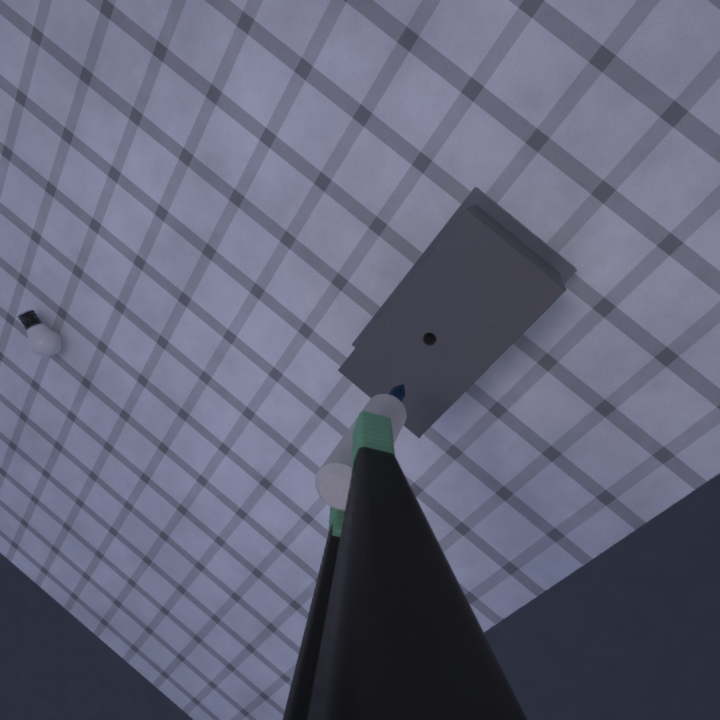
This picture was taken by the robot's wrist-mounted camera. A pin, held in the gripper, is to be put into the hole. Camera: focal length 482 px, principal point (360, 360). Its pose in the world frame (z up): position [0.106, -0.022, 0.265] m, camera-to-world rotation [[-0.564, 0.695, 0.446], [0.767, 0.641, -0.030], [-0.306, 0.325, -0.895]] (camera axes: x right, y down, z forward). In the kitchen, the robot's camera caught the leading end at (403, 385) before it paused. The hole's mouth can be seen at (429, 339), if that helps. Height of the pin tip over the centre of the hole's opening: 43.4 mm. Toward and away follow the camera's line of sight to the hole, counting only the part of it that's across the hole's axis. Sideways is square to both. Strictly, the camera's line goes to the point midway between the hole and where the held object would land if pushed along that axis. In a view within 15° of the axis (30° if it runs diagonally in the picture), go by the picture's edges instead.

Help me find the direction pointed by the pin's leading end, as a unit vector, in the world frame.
[0.00, 0.00, -1.00]

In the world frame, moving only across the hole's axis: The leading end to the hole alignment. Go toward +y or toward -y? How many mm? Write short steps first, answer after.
Move to the right ≈ -0.6 mm, along [-0.16, 0.99, 0.00]
Move further from the camera ≈ -5.8 mm, along [0.99, 0.16, 0.00]
y: -0.6 × 0.99 + -5.8 × 0.16 = -1.5 mm
Answer: 1.5 mm -y

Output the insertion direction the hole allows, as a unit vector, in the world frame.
[0.00, 0.00, -1.00]

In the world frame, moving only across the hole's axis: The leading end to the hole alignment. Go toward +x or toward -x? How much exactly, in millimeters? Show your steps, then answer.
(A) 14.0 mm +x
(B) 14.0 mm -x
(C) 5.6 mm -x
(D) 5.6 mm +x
Move to the right ≈ -0.6 mm, along [-0.16, 0.99, 0.00]
Move further from the camera ≈ -5.8 mm, along [0.99, 0.16, 0.00]
x: -0.6 × -0.16 + -5.8 × 0.99 = -5.6 mm
Answer: C

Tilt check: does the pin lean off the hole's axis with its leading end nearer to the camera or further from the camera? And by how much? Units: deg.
0°

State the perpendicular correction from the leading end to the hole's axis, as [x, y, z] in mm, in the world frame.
[-5.6, -1.5, 0.0]

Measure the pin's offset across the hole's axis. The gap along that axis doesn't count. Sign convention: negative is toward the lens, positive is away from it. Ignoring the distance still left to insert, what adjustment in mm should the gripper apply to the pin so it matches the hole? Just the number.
-5.8

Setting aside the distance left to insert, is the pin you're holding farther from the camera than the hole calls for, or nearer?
Farther

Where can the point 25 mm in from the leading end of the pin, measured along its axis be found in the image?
(386, 412)

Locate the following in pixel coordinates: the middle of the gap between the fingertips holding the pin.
(359, 458)

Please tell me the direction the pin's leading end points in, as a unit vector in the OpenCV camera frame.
[0.31, -0.33, 0.89]

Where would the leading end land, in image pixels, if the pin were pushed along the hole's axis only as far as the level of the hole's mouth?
(424, 350)

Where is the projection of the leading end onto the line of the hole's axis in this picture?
(409, 372)

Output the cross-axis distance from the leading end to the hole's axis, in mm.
5.8
